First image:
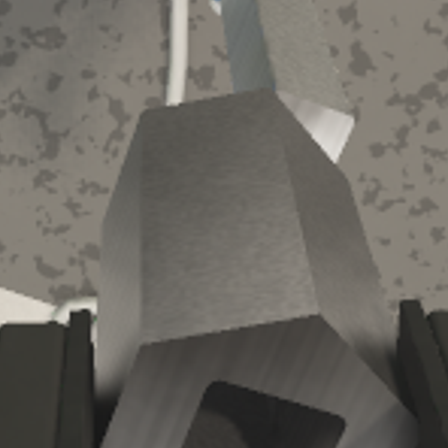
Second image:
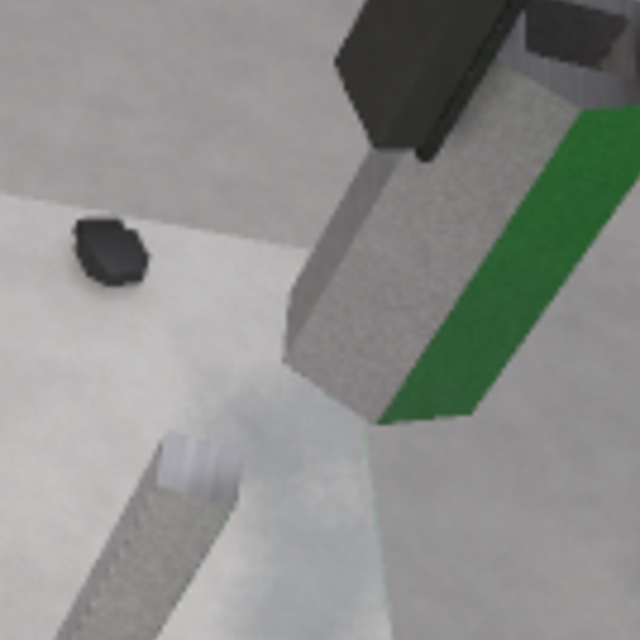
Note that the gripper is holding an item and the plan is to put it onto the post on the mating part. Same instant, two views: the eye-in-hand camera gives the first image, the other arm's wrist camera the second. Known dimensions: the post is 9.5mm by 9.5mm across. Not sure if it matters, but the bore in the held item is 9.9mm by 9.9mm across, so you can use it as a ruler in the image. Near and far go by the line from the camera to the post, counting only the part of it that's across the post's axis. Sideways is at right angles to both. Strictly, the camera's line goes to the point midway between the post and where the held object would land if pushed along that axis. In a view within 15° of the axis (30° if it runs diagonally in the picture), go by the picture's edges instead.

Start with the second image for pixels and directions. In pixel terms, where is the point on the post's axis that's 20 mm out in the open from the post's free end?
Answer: (267, 351)

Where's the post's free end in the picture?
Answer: (200, 468)

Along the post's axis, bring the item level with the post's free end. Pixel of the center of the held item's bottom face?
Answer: (286, 497)

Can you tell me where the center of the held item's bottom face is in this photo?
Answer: (377, 354)

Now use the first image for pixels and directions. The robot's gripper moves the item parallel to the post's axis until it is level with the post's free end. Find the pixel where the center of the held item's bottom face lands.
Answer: (213, 107)

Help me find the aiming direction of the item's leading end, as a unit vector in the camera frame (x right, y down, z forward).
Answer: [-0.03, -0.54, 0.84]

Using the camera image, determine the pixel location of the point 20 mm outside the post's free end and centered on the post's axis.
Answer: (318, 219)

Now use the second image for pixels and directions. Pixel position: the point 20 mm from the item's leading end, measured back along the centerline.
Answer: (463, 217)

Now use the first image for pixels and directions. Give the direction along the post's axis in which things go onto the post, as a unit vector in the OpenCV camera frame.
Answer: [-0.03, -0.54, 0.84]

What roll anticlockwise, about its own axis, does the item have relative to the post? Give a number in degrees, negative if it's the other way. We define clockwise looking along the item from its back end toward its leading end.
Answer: 1

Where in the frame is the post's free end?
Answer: (299, 142)

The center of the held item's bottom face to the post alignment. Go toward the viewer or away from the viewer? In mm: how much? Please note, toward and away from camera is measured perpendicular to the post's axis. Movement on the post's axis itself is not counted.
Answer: 5.9 mm away

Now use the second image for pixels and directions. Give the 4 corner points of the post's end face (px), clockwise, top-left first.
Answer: (166, 428), (244, 452), (236, 508), (156, 484)

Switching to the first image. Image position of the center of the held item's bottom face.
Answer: (224, 199)
